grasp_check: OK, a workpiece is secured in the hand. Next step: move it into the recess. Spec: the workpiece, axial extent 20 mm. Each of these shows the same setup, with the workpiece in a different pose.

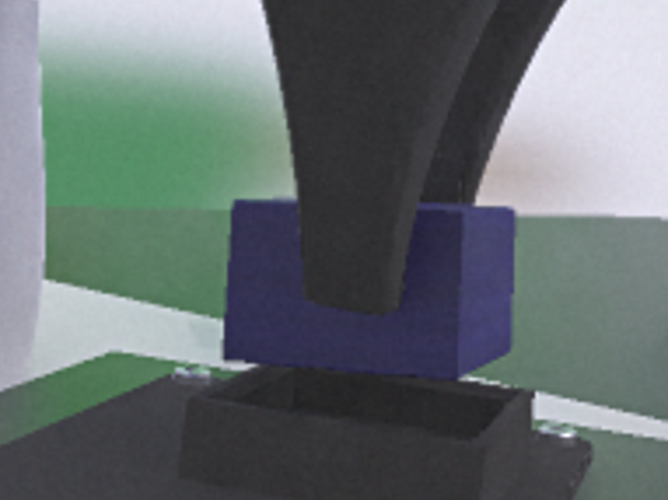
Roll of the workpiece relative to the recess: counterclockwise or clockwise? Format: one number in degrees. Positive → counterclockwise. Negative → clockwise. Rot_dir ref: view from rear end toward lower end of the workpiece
-3

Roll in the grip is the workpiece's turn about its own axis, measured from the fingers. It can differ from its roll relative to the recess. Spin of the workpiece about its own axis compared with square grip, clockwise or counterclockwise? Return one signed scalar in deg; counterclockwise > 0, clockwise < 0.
-4

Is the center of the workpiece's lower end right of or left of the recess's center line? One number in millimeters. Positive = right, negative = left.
-0.5

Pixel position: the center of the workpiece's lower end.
(374, 356)

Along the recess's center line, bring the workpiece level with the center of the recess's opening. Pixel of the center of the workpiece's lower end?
(369, 397)

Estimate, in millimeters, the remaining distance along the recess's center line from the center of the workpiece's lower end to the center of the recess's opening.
5.3 mm

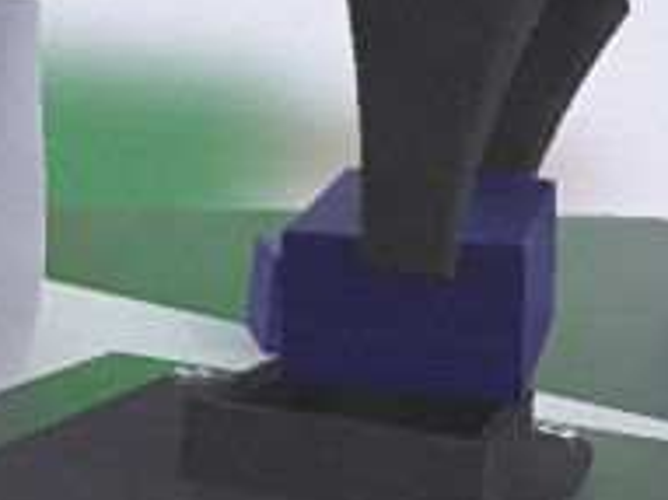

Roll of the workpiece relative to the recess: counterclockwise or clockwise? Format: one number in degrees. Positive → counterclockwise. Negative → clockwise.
1

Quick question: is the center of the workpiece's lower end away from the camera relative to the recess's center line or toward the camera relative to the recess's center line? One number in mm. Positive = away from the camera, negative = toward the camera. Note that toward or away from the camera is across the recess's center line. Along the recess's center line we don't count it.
-0.4

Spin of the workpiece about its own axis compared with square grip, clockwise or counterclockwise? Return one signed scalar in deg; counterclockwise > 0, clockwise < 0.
-1

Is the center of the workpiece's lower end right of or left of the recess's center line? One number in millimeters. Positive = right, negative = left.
6.6

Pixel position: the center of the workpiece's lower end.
(426, 348)

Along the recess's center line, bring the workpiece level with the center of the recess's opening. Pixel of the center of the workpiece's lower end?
(421, 400)

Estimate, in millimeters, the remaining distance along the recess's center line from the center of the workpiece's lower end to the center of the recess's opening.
6.9 mm

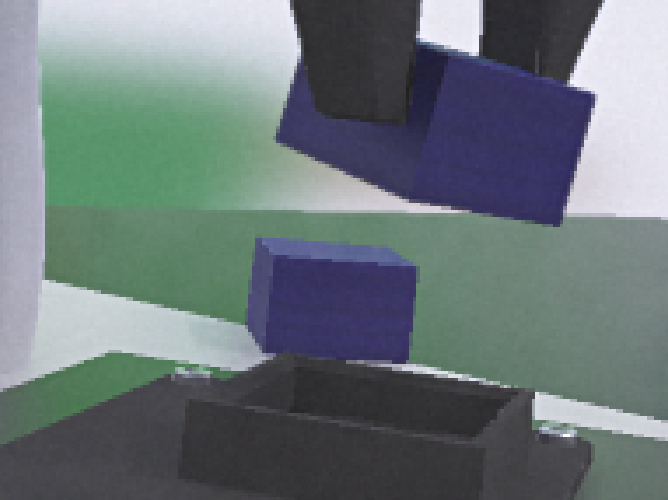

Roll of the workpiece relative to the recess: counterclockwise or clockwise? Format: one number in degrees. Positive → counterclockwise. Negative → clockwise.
-34

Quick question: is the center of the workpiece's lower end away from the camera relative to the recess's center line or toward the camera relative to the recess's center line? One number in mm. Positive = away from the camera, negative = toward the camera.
13.1

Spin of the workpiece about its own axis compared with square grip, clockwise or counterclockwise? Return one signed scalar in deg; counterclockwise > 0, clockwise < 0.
-16

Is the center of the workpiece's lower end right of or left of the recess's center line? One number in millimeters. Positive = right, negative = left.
2.8

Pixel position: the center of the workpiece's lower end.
(416, 184)

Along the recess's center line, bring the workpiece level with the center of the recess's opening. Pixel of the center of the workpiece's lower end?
(395, 377)

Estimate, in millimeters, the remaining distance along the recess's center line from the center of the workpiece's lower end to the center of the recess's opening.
27.8 mm

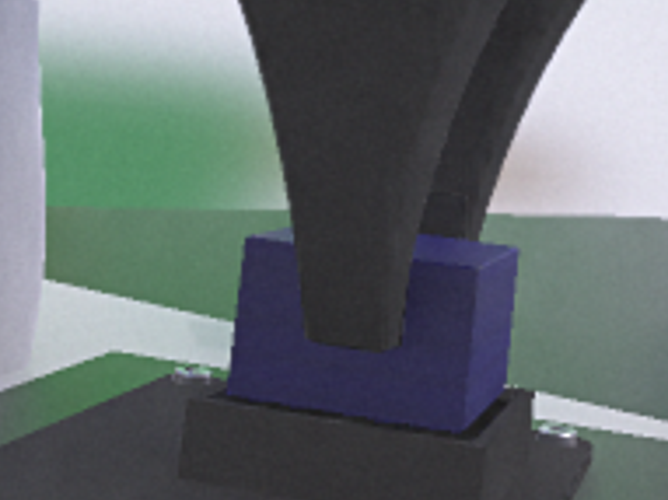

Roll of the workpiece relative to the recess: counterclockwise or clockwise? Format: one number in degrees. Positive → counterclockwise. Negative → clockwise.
0

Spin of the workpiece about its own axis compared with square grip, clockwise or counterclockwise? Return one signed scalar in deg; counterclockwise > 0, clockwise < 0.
0

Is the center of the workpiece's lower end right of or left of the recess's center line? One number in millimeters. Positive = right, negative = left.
0.0

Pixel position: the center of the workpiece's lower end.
(373, 393)

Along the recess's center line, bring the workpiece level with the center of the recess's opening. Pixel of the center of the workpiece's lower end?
(373, 394)

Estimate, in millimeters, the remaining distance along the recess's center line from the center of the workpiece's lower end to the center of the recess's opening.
0.2 mm

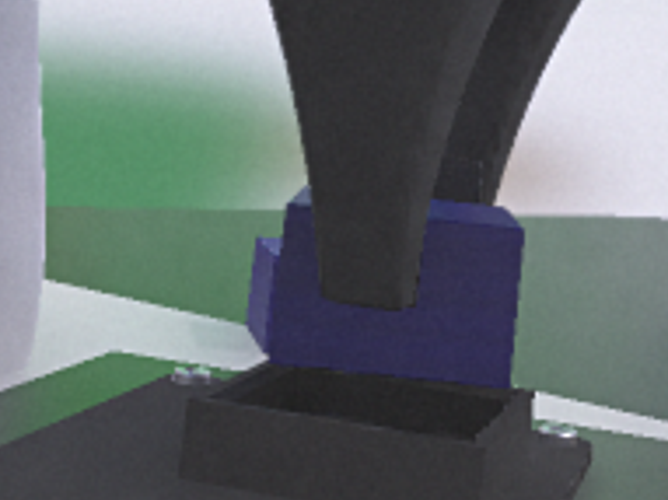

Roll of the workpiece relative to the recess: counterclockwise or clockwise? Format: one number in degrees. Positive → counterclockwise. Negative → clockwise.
14

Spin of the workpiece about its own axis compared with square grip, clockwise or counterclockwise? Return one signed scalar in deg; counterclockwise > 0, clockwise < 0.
14

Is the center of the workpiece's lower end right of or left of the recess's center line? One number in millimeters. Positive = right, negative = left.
1.6

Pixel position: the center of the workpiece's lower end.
(389, 354)

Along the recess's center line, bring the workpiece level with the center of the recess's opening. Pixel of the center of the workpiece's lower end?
(385, 391)

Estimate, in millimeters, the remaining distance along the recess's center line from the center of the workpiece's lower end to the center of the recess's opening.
5.1 mm

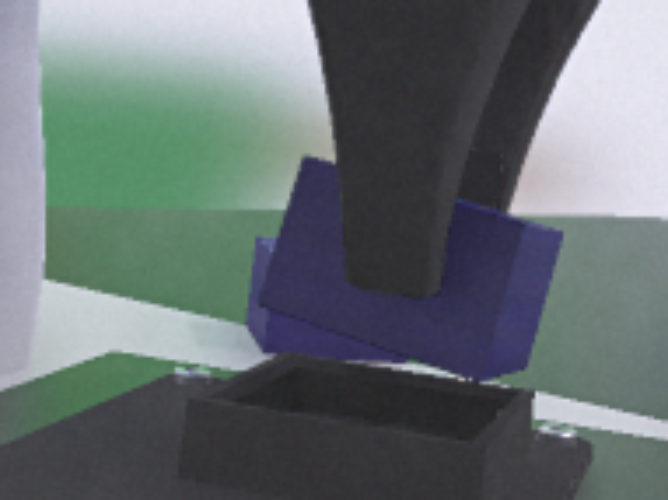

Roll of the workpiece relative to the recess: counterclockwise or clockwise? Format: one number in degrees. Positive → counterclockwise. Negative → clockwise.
-3

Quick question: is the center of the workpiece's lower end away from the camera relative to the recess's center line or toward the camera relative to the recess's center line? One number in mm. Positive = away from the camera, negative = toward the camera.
0.2

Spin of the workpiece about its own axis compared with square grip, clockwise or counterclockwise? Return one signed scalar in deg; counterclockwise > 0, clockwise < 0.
-3

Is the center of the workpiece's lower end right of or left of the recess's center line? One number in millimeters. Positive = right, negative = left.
2.5

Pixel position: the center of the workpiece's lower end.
(397, 339)

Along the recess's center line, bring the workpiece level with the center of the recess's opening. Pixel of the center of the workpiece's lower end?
(391, 395)

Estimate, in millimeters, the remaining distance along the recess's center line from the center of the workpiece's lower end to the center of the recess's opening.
7.5 mm

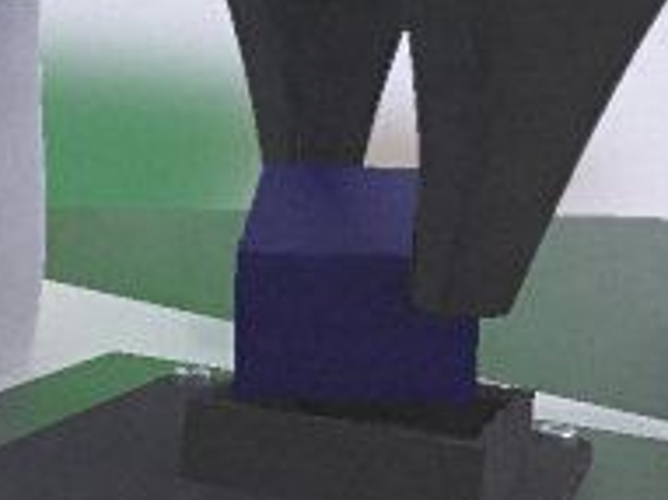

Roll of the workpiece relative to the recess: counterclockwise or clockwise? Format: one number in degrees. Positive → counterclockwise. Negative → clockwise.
14

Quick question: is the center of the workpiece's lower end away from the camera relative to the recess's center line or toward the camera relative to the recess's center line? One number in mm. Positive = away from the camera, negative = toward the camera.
3.5

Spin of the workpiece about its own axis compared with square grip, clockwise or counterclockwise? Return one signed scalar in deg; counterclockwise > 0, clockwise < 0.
-27

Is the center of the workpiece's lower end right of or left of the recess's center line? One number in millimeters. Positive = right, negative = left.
-2.6

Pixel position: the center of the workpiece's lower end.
(360, 344)

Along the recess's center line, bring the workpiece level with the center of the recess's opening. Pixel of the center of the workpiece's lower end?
(355, 386)

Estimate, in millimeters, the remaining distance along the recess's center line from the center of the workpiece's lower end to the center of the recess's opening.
5.7 mm

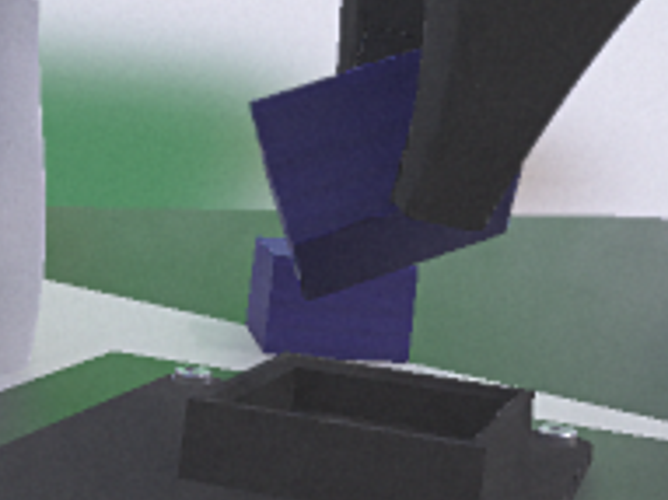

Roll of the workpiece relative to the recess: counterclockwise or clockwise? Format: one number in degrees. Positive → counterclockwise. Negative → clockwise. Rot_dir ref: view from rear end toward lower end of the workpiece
17

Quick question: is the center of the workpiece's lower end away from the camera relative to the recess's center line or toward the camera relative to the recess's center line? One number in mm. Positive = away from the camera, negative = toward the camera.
-2.2

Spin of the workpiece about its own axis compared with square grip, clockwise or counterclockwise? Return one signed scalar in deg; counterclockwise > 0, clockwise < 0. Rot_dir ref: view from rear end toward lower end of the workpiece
-3

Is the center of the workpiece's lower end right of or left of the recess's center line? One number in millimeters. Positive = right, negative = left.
2.5

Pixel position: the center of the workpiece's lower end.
(408, 239)

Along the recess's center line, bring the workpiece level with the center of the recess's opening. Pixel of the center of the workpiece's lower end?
(391, 399)

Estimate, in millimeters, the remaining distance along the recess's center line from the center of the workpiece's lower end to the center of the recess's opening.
21.4 mm
